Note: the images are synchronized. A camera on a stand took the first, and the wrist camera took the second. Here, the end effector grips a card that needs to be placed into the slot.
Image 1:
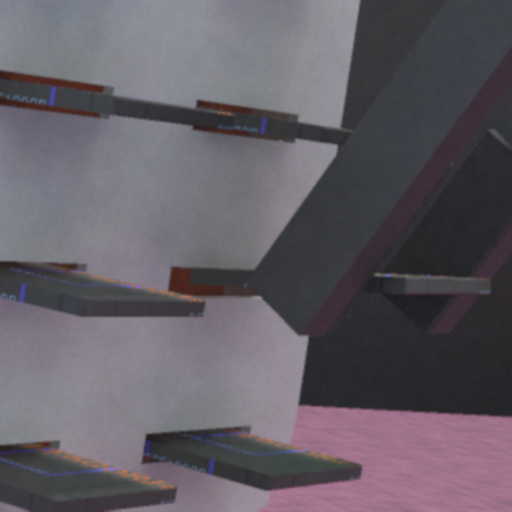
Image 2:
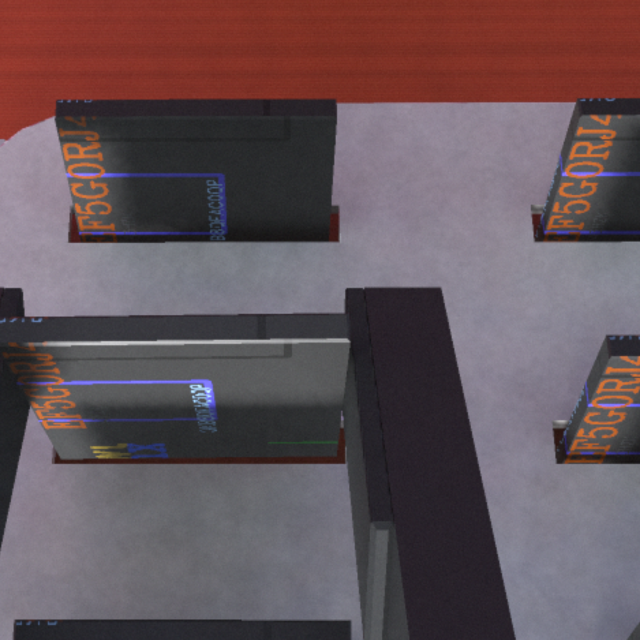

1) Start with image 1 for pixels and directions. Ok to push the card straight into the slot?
No. Tilt the card's rear end 8° down in the image, pivoting on its leading end. Move the card 1.3 mm down in the image. Then guide it straight in.
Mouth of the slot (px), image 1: [222, 283]
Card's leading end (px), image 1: [237, 276]
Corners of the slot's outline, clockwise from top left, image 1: [171, 266], [275, 270], [270, 298], [166, 297]
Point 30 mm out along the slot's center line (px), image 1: [414, 325]
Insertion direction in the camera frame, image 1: [-0.77, -0.12, 0.63]
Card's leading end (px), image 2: [198, 446]
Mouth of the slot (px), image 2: [199, 442]
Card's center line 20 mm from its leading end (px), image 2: [183, 380]
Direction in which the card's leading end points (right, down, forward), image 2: [0.03, 0.36, 0.93]
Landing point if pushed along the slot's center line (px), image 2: [199, 456]
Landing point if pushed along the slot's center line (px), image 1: [224, 273]

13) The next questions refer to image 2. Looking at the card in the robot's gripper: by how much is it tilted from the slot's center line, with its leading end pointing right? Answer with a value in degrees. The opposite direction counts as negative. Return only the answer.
2

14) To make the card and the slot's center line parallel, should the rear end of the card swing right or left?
Right
